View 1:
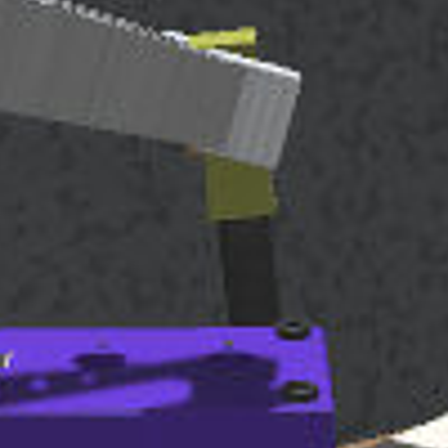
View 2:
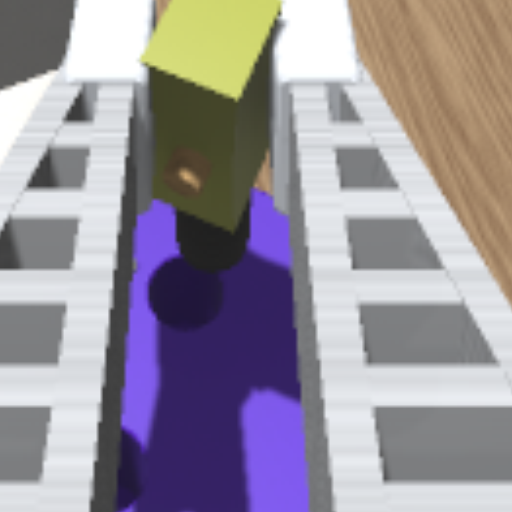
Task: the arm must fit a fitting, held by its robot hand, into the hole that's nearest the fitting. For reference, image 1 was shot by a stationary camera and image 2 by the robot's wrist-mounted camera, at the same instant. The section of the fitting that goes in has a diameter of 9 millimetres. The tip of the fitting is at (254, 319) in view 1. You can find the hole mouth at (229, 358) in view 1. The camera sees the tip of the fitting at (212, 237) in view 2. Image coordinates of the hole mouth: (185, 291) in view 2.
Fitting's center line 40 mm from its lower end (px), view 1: (227, 91)
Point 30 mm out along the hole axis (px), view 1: (226, 185)
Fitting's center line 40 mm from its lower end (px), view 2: (212, 76)
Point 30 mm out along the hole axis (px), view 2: (188, 162)
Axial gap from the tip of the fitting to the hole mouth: 7.1 mm
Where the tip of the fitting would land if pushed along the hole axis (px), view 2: (211, 264)
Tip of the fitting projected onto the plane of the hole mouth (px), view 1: (255, 360)

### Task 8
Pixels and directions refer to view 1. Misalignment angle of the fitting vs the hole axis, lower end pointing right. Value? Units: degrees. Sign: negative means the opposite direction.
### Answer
6

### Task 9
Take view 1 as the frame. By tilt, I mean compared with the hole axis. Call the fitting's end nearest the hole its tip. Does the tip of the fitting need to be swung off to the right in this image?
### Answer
No.

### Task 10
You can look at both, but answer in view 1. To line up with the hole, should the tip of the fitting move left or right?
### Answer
Left

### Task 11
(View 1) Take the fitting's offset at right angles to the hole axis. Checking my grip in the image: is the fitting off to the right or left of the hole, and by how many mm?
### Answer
Right, 4.5 mm

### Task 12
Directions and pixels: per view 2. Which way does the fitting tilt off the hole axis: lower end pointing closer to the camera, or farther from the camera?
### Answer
Farther

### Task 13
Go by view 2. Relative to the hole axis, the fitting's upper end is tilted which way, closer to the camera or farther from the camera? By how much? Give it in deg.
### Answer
Closer, 6°
